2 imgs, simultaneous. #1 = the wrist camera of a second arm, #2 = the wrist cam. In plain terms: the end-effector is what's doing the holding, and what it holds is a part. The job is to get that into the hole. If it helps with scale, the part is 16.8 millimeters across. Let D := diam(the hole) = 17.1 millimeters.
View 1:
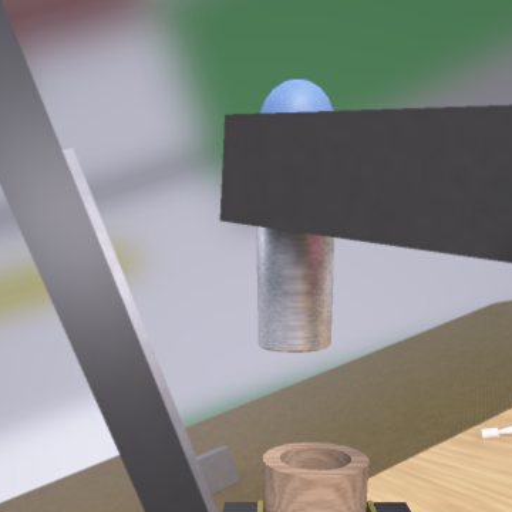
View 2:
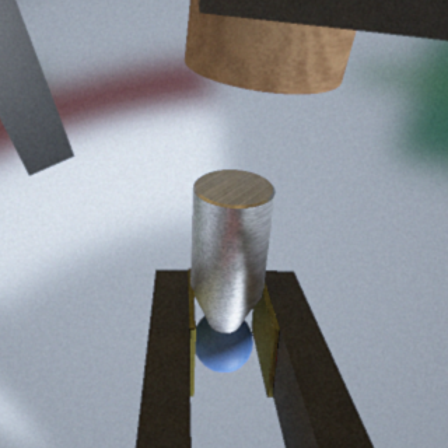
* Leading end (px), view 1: [294, 345]
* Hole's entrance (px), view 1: [315, 457]
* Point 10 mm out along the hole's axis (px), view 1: [316, 417]
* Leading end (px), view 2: [234, 185]
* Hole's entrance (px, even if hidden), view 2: [262, 67]
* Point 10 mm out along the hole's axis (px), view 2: [251, 125]
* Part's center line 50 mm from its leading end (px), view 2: [221, 358]
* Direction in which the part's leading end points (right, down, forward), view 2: [0.01, -0.88, -0.48]
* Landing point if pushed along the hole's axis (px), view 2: [256, 56]
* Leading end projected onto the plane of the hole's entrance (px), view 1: [293, 452]
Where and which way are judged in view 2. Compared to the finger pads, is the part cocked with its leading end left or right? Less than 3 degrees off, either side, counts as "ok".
ok
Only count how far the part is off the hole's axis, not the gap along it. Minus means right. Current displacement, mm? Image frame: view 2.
1.2 mm
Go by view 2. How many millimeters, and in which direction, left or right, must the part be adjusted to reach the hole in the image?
1.2 mm, right
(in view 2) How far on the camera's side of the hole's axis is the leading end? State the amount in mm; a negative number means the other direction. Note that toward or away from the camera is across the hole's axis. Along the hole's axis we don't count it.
-6.5
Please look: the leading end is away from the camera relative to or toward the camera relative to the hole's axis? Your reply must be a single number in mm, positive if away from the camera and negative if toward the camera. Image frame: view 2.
6.5
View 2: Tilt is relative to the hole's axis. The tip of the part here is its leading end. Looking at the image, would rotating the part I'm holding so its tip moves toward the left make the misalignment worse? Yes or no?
Yes
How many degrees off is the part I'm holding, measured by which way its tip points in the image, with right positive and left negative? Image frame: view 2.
-5°
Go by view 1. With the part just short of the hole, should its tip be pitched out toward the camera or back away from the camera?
Out toward the camera
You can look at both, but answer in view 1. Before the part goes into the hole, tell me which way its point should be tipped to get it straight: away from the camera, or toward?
Toward
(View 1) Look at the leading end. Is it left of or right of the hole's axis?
Left
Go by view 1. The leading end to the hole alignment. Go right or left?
Right
